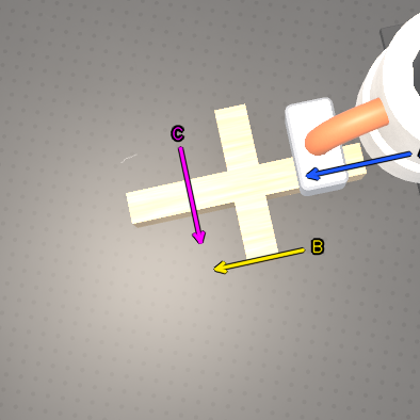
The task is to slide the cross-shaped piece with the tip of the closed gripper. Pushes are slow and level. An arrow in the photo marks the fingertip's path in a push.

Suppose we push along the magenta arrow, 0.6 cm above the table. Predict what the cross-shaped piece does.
It slides, and turns counterclockwise by about 35° (seen from above).
